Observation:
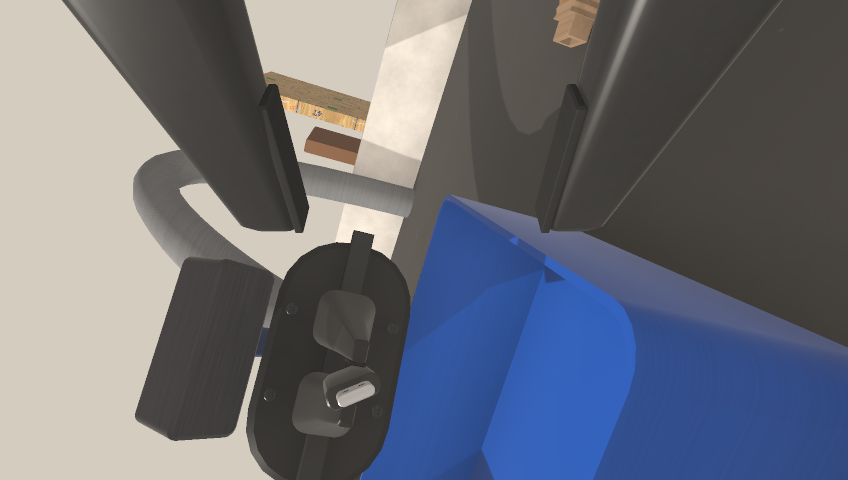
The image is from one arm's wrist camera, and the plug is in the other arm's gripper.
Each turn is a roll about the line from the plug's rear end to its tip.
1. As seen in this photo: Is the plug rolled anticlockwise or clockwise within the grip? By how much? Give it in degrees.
anticlockwise, 31°

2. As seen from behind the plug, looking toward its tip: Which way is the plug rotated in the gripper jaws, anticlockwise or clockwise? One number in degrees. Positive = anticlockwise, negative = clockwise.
-31

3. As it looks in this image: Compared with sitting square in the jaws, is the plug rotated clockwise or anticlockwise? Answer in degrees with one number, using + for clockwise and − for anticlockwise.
-31
